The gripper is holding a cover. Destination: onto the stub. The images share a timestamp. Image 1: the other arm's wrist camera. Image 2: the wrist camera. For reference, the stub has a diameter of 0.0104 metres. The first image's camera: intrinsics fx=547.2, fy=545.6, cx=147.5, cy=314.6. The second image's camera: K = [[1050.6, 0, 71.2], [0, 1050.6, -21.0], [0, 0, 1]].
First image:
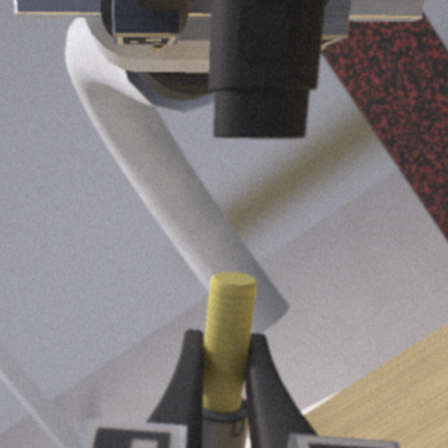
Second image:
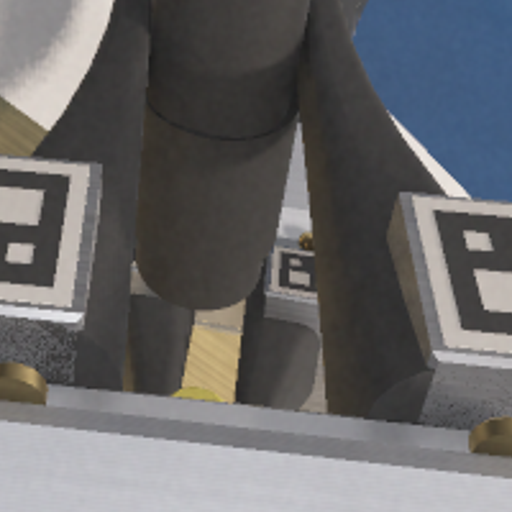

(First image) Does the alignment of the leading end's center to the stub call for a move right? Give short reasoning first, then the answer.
Leading end at (258, 137), stub at (234, 278)
Gap along the axis ≈ 30.1 mm
Pushed straight on, it lands at (240, 280)
Its miss has a component of 6.5 px right
Scale that way ≈ 4.58 px/mm
Offset = 6.5 / 4.58 = 1.4 mm
Answer: no

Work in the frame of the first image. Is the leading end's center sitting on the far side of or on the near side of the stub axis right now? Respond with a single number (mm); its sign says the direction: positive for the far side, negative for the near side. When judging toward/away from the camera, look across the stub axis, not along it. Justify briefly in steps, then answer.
The first image: leading end at (258, 137), stub at (234, 278)
The second image: leading end at (197, 261), stub at (196, 411)
Let g be the gap along the axis, d the offset away from the first image's camera, and s the offset to the right in the first image
s ≈ 1.4 mm
In the first image it looks 28.2 mm out along the axis: 0.95 g + 0.31 d = 28.2
In the second image it looks 20.0 mm out along the axis: 0.62 g - 0.77 d + 0.14 s = 20.0
Solving: g = 30.2 mm, d = -1.4 mm
Answer: -1.4
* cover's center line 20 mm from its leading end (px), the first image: (266, 25)
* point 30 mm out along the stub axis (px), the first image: (251, 137)
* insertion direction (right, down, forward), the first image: [-0.05, 0.92, 0.39]
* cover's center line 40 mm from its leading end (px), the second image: (226, 38)
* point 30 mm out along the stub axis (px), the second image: (204, 271)
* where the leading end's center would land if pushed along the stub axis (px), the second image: (189, 401)

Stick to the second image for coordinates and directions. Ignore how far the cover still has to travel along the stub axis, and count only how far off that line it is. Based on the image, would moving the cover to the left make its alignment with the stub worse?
Yes

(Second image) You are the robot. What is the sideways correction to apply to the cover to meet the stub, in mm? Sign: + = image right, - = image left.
+1.1 mm

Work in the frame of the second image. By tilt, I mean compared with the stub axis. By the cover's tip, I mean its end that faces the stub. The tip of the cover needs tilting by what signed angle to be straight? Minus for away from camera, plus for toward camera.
+4°
